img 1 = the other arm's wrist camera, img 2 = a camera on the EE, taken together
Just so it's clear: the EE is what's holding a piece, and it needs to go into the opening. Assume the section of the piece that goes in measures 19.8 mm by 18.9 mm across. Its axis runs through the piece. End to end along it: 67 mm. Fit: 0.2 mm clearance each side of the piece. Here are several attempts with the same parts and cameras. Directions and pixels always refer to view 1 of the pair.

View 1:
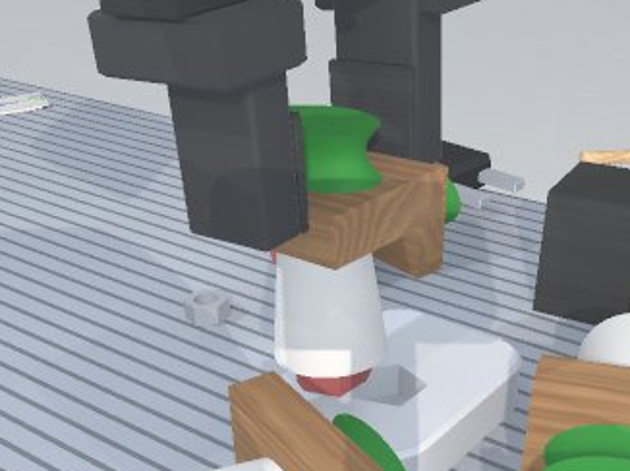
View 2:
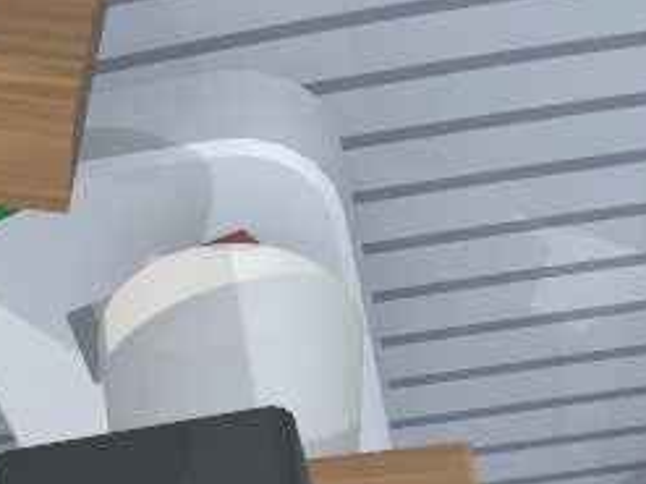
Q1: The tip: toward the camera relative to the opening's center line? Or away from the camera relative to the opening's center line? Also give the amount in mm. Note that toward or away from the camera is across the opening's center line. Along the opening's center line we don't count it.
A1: away, 0.9 mm
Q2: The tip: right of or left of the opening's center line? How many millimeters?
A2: left, 14.0 mm
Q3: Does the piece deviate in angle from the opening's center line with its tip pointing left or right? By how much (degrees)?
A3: right, 3°
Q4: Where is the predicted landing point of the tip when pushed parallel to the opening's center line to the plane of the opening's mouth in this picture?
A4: [333, 383]

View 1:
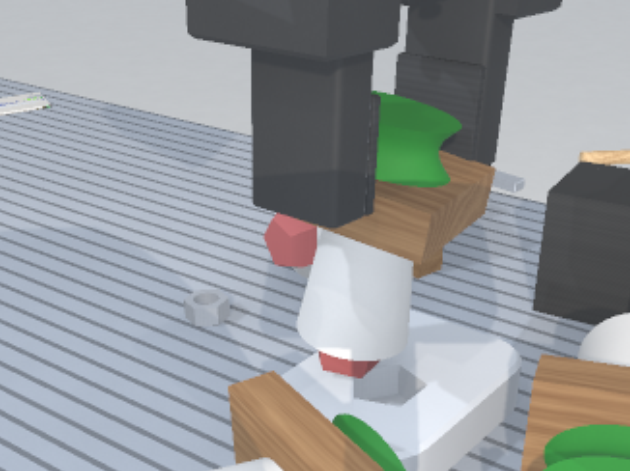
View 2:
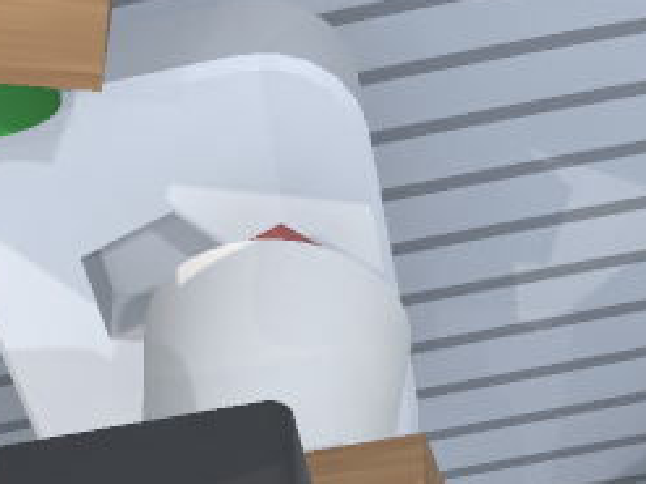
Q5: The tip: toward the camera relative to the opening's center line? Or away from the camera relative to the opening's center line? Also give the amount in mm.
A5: away, 8.7 mm
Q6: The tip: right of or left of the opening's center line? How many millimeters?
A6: left, 10.5 mm
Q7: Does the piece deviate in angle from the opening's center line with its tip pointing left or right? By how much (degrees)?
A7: left, 8°
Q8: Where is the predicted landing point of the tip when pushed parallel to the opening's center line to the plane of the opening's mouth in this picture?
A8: [347, 367]

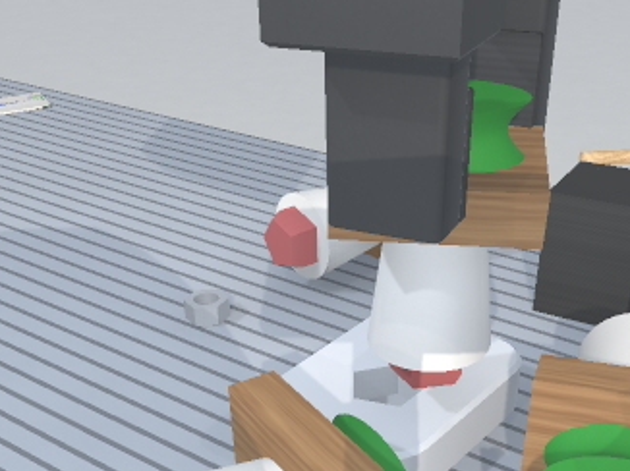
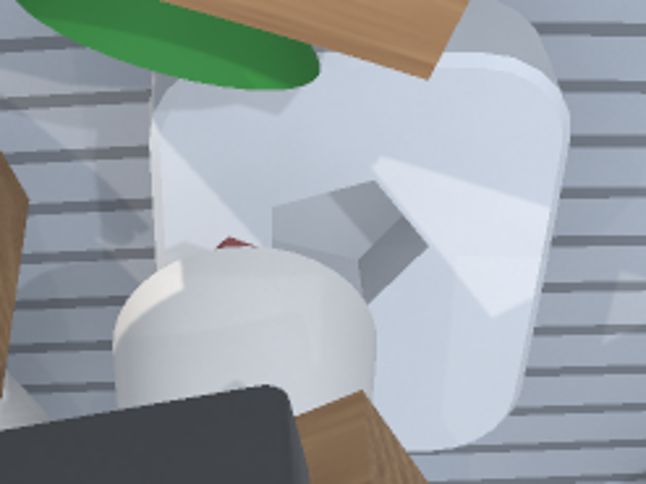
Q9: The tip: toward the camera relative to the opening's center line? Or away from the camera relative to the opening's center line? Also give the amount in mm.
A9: toward, 7.2 mm
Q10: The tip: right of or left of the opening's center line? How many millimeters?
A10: right, 9.8 mm
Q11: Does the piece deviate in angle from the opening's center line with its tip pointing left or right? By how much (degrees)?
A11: left, 1°
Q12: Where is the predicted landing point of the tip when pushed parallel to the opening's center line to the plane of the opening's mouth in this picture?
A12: [424, 401]

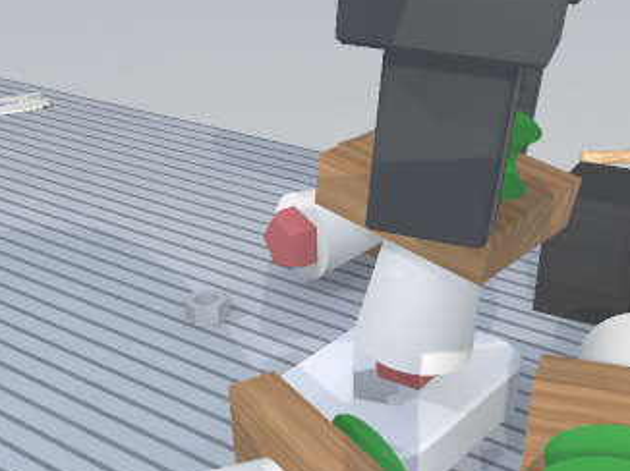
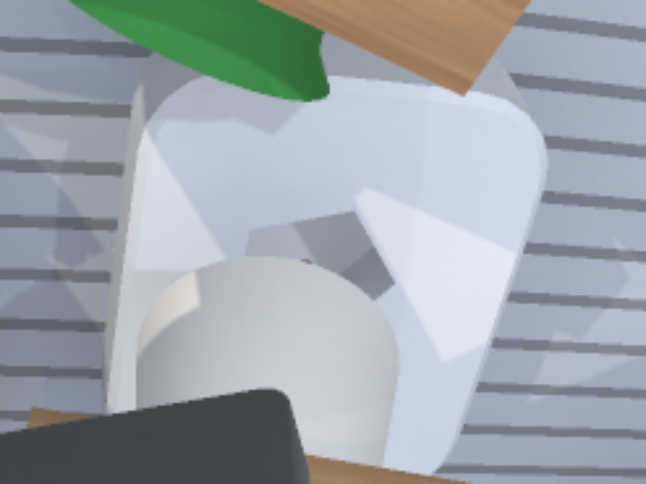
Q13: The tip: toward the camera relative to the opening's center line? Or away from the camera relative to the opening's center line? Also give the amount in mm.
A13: toward, 2.9 mm
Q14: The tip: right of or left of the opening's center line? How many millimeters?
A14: right, 4.9 mm
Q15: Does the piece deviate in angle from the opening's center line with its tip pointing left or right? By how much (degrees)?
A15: left, 8°
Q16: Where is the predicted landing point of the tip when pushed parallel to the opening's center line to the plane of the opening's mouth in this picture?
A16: [405, 391]
